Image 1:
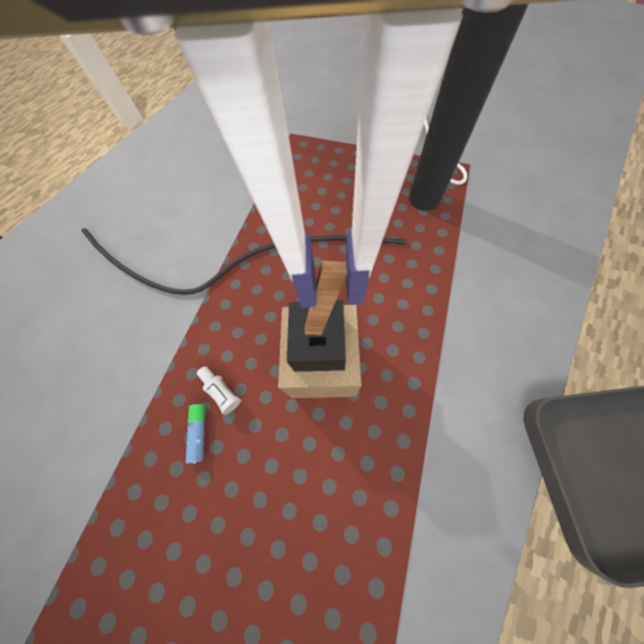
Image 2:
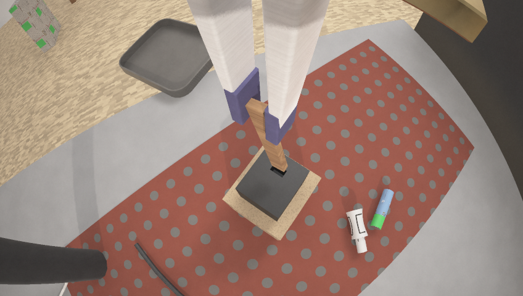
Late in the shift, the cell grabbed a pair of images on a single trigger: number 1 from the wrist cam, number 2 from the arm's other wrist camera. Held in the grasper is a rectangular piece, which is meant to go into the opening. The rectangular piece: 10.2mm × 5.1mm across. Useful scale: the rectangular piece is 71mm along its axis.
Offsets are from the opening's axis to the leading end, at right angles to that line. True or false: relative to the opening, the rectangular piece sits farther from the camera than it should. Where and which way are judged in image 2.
False
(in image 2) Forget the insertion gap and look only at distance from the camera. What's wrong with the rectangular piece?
Too close to the camera.
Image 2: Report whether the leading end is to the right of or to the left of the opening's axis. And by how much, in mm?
Right, 0.7 mm
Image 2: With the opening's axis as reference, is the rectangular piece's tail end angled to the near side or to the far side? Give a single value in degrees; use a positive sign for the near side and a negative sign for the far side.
-4
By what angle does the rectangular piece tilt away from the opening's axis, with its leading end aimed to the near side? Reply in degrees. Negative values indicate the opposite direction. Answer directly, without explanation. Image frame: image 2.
4
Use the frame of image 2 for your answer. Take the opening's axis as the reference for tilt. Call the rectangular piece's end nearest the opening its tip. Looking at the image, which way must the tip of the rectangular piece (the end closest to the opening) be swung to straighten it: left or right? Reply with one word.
left
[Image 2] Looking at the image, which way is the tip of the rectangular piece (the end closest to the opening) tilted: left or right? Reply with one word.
right
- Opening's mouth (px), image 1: (317, 341)
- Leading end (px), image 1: (313, 331)
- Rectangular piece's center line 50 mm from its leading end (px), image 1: (326, 291)
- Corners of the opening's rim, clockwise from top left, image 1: (309, 337), (325, 336), (326, 345), (308, 346)
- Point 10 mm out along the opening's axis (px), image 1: (316, 336)
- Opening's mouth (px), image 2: (278, 170)
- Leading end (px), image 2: (279, 166)
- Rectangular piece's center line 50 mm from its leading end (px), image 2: (265, 128)
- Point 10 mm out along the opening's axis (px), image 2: (278, 166)
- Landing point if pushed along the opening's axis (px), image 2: (279, 172)
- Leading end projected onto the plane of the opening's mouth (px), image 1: (315, 339)
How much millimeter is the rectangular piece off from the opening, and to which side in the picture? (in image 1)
1.2 mm to the left
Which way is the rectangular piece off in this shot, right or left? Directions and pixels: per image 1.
It's off to the left.
